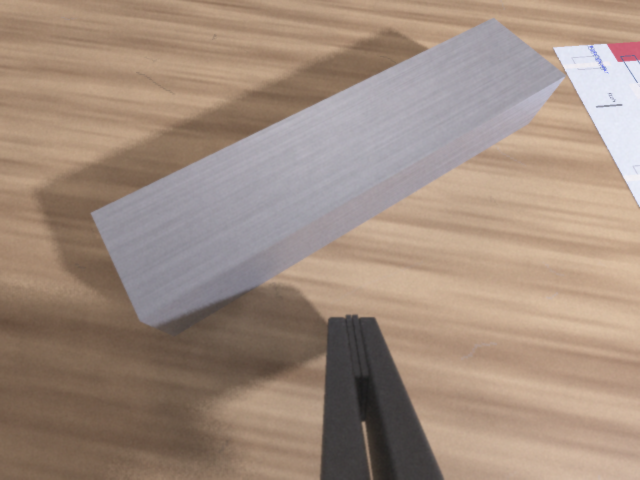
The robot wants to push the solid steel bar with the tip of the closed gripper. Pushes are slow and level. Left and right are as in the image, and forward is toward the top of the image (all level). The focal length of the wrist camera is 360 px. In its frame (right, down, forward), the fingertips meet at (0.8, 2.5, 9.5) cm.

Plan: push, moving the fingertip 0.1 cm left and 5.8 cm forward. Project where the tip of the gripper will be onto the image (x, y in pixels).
(341, 155)

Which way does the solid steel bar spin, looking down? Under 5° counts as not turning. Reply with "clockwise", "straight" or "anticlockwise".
clockwise

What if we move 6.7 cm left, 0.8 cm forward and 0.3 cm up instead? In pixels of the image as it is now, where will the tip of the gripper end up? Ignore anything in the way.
(96, 301)
